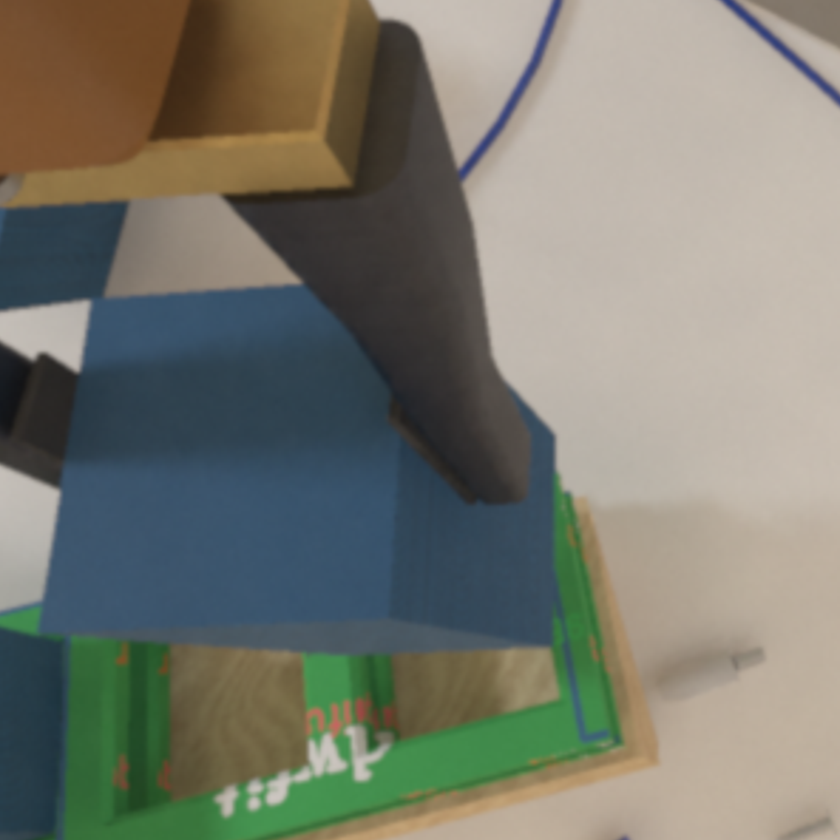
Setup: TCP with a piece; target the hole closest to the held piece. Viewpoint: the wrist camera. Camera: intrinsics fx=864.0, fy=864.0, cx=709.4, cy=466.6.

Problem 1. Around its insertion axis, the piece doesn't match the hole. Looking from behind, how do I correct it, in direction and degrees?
Counter-clockwise by 13°

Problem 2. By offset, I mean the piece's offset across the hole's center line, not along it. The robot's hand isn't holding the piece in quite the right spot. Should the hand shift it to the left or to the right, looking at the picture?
It should shift it to the left.

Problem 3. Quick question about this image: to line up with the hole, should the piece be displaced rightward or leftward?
It should be displaced leftward.

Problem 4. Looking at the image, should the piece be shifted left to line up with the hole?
Yes

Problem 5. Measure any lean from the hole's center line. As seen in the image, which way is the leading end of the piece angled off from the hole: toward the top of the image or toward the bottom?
top

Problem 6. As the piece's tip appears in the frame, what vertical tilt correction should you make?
Tip tilted down

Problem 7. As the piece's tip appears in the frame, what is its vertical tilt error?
Tip tilted up

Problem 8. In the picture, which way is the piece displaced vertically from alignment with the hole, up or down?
Up

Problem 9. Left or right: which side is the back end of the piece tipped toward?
Left

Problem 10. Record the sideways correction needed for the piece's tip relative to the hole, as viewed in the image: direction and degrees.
Left, 2°

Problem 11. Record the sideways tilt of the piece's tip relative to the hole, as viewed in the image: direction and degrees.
Right, 2°
